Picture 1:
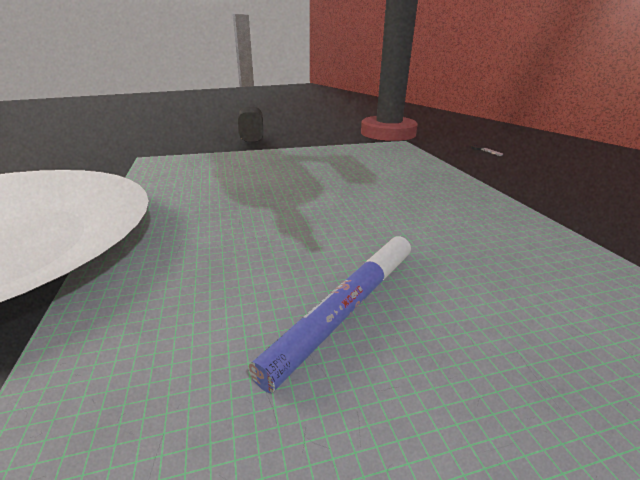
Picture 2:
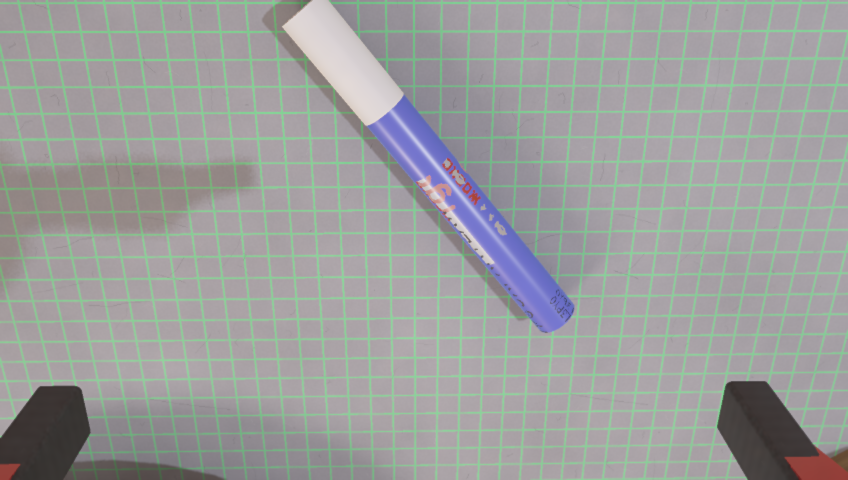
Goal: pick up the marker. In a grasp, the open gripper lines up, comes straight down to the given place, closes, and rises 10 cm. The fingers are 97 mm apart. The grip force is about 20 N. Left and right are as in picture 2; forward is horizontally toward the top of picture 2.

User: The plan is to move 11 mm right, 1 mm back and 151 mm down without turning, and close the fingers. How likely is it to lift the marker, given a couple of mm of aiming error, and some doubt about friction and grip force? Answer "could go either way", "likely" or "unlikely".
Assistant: likely
